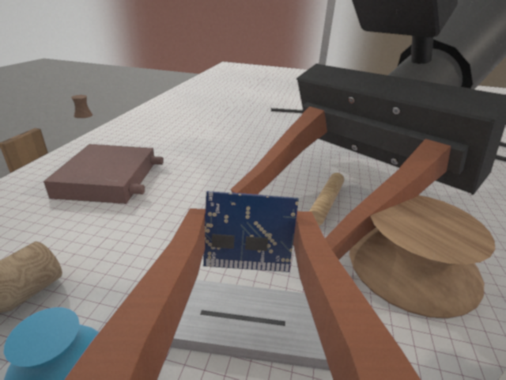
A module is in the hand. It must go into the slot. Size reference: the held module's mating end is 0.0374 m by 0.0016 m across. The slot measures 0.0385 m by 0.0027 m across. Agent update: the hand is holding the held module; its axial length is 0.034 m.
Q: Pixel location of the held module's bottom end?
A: [246, 268]

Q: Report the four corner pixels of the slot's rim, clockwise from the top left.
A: [201, 309], [285, 320], [285, 326], [199, 314]

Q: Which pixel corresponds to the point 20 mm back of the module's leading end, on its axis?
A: [250, 225]

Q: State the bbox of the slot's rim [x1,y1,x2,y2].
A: [199, 309, 285, 326]

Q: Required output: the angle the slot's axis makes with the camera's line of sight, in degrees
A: 37

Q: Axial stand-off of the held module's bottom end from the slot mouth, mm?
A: 23.0 mm

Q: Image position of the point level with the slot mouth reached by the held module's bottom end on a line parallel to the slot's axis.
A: [244, 304]

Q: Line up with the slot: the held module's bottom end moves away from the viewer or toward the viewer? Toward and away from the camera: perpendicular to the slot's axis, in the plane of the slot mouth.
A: Toward

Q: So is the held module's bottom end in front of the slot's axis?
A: No

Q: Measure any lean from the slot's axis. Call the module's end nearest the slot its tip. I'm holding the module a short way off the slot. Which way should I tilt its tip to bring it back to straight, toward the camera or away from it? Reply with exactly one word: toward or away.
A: away

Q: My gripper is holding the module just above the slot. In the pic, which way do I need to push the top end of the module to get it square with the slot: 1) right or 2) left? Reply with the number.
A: 2

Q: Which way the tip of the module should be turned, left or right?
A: It should be turned to the right.

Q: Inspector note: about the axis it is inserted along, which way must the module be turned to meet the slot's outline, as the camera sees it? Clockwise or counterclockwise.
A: clockwise

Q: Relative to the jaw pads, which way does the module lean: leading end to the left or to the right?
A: Left
